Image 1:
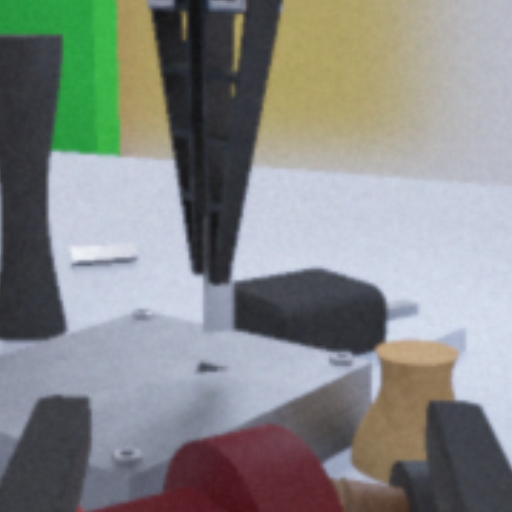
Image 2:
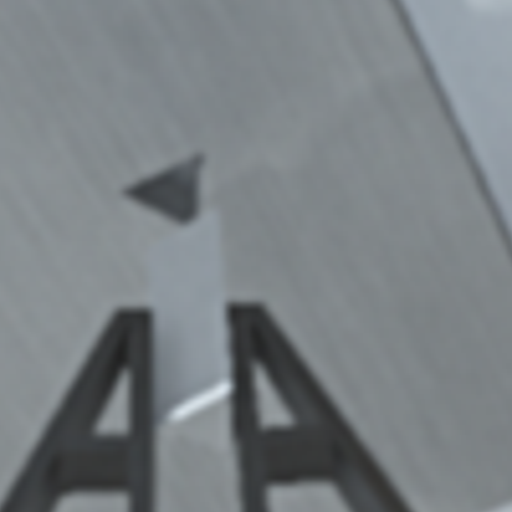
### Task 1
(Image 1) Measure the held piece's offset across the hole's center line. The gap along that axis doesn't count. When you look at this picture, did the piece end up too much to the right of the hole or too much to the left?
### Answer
right

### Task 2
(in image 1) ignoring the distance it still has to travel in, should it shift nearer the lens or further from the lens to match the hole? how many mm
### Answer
further from the lens, 1.8 mm

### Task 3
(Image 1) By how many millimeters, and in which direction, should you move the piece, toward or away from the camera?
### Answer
1.8 mm away from the camera
